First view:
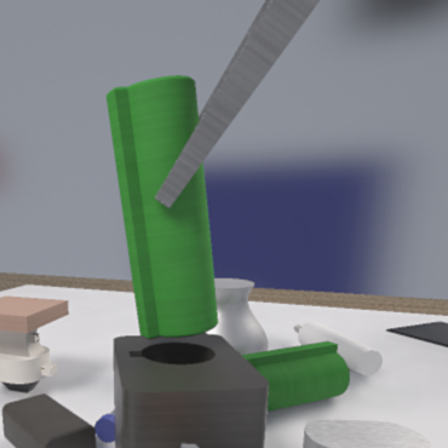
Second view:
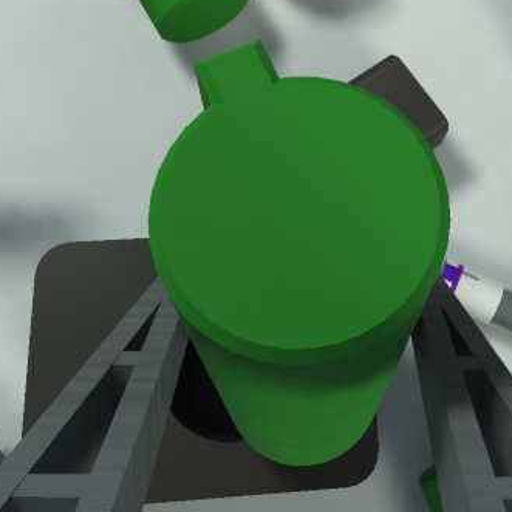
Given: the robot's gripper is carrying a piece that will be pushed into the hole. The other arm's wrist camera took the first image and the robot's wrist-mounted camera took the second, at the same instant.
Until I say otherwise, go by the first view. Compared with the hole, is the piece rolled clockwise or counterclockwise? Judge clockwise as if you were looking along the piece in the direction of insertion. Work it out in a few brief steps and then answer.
Across its tip, its midline runs from (151, 337) to (214, 319)
Matched to the hole, that would run from (147, 333) to (220, 322)
So it's rolled about 22° counterclockwise
Answer: counterclockwise
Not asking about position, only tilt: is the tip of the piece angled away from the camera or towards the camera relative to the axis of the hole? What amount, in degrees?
away, 1°
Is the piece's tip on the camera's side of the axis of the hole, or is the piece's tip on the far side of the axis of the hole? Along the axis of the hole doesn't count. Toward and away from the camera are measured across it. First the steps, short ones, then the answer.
Tip at (183, 327), hole at (177, 352)
Gap along the axis ≈ 6.9 mm
Pushed straight in, it lands at (183, 342)
Its miss has a component of 10.1 px away from the camera
Scale that way ≈ 0.68 px/mm
Offset = 10.1 / 0.68 = 14.9 mm
Answer: far side
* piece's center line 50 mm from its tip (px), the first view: (170, 214)
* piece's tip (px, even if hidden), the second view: (304, 381)
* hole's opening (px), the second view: (234, 360)
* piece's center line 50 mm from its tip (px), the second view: (303, 321)
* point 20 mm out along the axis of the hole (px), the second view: (226, 353)
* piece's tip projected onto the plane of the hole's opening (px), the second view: (304, 382)
